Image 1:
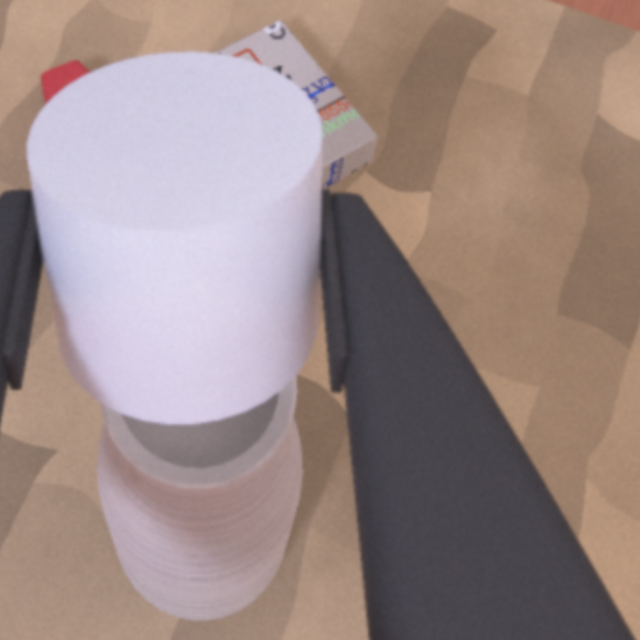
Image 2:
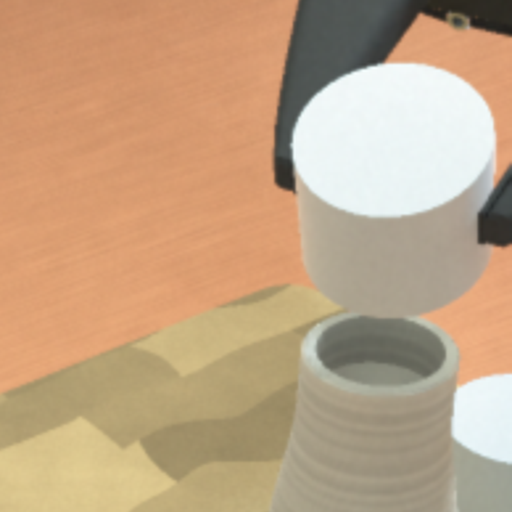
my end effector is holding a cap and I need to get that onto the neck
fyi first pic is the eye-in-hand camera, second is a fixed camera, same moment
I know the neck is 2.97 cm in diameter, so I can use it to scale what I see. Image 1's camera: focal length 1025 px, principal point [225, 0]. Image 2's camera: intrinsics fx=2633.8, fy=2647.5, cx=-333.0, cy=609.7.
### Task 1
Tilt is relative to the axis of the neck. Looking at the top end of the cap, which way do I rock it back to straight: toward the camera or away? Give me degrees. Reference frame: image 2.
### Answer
Away from the camera, 21°

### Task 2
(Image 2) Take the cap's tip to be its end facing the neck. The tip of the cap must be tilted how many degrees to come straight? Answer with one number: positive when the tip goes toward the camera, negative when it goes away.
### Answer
+21°

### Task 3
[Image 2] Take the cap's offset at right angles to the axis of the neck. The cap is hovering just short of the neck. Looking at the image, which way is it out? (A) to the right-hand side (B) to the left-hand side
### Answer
A

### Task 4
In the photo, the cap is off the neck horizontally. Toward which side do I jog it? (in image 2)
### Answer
The left side

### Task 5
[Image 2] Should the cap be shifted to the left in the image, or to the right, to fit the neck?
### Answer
It should be shifted to the left.

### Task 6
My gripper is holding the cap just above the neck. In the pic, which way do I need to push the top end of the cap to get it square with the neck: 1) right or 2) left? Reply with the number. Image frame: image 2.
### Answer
1

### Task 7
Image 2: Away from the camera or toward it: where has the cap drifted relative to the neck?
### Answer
Toward it
